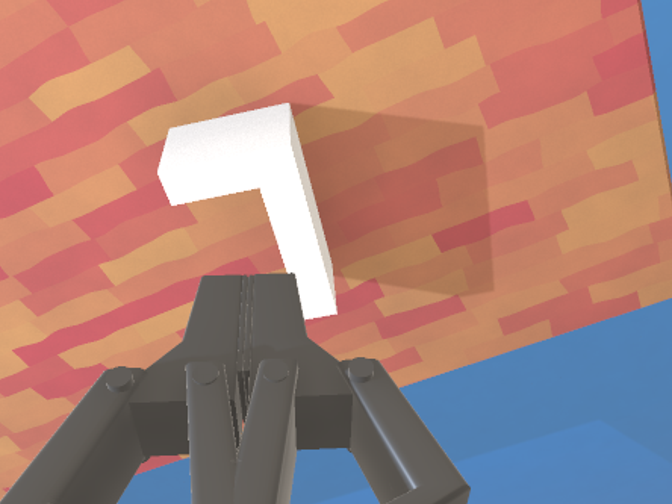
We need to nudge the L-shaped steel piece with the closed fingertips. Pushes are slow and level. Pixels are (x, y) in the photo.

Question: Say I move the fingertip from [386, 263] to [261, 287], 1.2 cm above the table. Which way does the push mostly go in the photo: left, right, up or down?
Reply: left

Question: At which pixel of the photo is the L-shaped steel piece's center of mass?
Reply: [274, 200]

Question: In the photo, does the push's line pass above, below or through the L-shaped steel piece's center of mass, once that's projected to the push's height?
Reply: Below it

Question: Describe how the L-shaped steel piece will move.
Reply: It slides, and turns clockwise by about 40° (seen from above).
